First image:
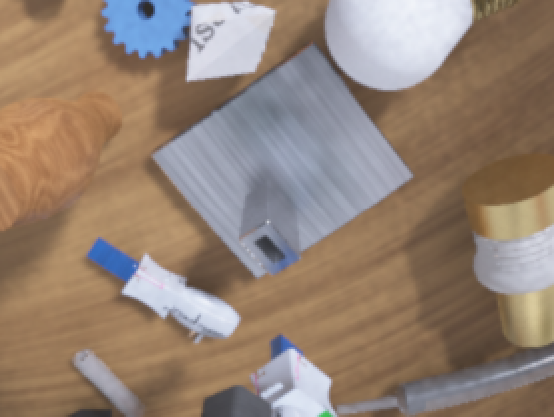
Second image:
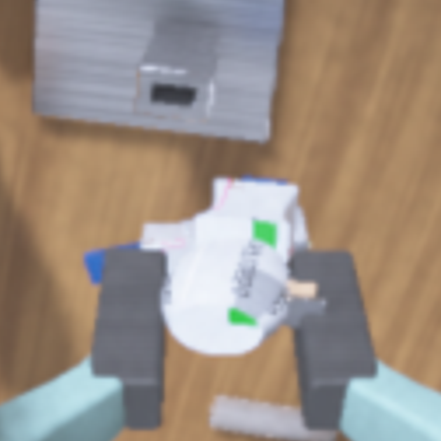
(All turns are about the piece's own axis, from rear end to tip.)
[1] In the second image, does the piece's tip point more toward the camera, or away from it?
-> Away

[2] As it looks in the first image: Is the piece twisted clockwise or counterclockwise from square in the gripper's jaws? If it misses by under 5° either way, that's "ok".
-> ok
